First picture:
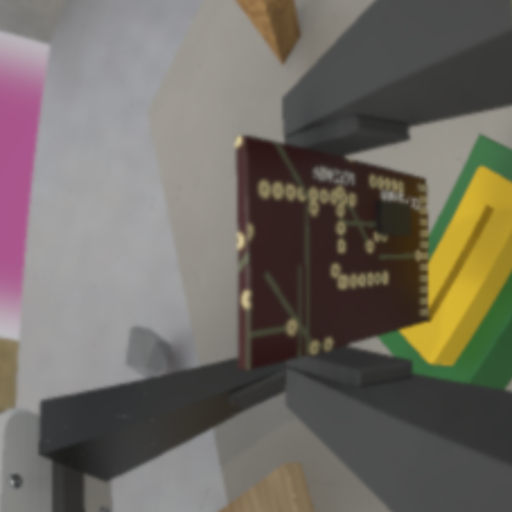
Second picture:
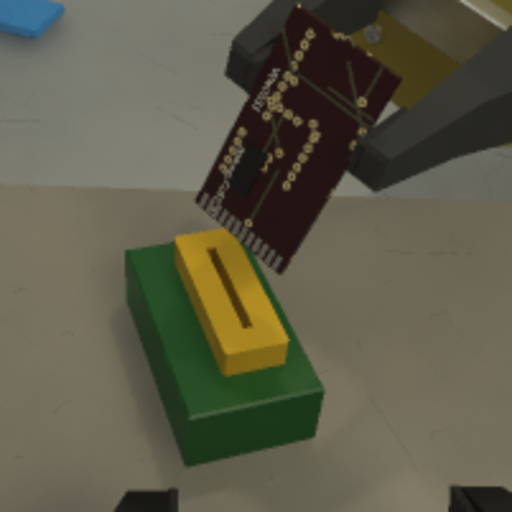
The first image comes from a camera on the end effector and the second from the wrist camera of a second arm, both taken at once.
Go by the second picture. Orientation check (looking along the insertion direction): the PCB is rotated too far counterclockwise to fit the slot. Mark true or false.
True
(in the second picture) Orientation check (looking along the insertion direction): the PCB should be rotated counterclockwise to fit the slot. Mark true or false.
False
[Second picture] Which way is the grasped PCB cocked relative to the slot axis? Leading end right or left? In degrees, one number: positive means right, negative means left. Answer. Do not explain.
-19.8
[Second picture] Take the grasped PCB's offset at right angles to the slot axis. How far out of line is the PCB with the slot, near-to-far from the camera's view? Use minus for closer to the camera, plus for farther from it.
+1.7 mm
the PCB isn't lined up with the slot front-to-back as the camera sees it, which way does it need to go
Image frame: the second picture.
forward, toward the camera
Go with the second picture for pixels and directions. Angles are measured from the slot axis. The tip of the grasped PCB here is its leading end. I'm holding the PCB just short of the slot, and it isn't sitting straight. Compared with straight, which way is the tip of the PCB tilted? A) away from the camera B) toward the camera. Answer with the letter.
B
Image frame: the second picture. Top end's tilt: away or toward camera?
away
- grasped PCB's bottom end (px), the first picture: (425, 250)
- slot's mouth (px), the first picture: (458, 265)
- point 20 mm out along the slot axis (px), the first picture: (393, 244)
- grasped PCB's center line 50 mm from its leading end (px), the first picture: (244, 252)
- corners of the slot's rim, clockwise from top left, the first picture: (486, 204), (494, 209), (429, 323), (423, 317)
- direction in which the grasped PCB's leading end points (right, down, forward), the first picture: [0.76, -0.01, 0.65]
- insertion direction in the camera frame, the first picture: [0.90, 0.20, 0.39]
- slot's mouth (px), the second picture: (228, 286)
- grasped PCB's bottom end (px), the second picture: (237, 237)
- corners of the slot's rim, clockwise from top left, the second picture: (206, 249), (215, 247), (253, 326), (243, 328)
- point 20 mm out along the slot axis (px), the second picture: (235, 218)
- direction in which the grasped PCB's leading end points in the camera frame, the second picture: [-0.39, 0.75, 0.54]
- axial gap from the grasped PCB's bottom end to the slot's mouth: 13.4 mm
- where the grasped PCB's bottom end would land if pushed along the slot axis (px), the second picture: (233, 281)
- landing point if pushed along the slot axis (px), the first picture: (466, 263)
